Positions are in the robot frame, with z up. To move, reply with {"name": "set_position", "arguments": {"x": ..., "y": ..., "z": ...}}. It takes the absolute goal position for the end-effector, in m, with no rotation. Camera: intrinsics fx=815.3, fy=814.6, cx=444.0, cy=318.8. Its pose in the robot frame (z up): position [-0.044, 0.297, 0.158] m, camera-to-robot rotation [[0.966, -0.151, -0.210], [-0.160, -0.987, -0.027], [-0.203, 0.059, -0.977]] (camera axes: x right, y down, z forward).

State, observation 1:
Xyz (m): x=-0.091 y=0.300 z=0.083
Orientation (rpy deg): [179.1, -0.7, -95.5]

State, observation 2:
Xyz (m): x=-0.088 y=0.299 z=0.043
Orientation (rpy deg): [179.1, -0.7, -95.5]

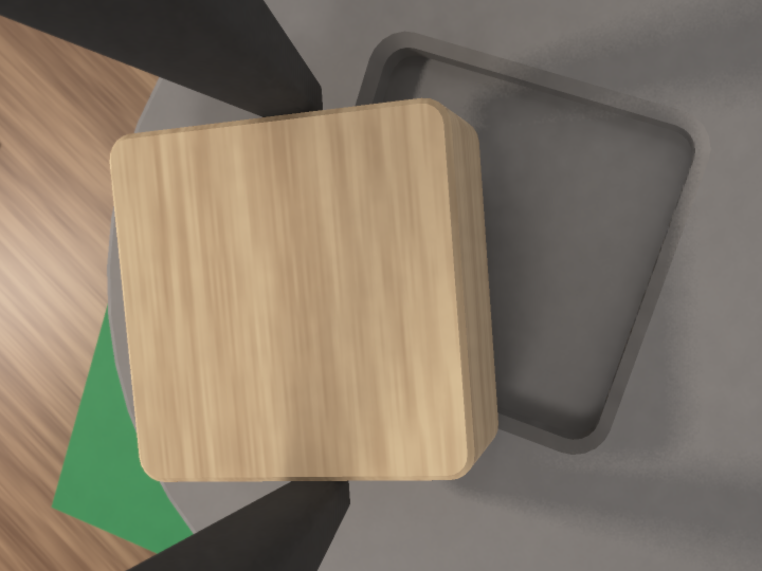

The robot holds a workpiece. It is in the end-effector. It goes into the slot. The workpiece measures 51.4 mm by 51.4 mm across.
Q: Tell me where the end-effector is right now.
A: x=-0.088 y=0.299 z=0.043

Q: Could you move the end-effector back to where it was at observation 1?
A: {"name": "set_position", "arguments": {"x": -0.091, "y": 0.300, "z": 0.083}}

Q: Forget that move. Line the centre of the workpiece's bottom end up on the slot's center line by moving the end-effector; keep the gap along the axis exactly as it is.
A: {"name": "set_position", "arguments": {"x": -0.062, "y": 0.303, "z": 0.043}}
